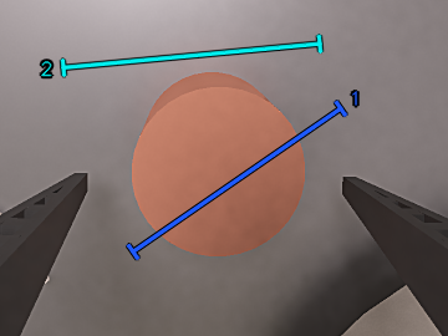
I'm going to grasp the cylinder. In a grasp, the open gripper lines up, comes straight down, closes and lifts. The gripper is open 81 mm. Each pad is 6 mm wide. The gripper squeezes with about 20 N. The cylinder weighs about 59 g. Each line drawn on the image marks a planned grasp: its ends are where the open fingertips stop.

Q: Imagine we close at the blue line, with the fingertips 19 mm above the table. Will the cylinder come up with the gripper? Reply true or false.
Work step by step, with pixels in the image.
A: Open fingertips: (133, 251) and (340, 108)
Way in: clear.
The fingers overlap it by 16 mm from their tips.
Width at the pads: 46 mm
Once gripped, the pads press on it about 15° from head-on.
Weight: about 59 g
Center of mass: (214, 153), 11 mm horizontally from the middle of where it's gripped
The pads can hold that.
Answer: true
